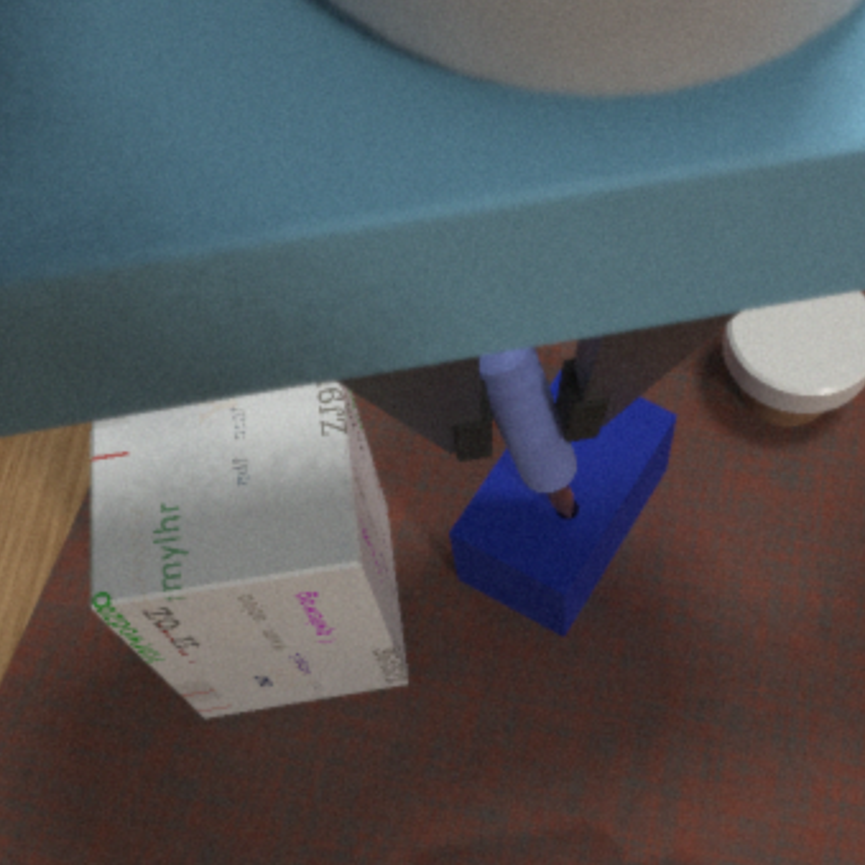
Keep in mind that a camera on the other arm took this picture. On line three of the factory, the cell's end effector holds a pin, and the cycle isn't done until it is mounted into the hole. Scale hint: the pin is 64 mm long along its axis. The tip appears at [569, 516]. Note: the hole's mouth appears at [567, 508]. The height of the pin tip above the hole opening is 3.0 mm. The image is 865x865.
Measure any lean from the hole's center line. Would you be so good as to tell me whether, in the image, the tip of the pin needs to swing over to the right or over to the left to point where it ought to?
It needs to swing 12° over to the left.
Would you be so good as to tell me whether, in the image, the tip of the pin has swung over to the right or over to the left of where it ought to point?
It has swung 12° over to the right.
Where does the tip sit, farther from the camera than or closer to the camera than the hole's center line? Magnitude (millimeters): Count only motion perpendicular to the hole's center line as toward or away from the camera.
closer, 3.2 mm
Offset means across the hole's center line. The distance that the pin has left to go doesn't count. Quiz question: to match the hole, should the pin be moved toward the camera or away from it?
Away from it
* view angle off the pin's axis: 29°
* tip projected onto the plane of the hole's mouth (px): [569, 522]
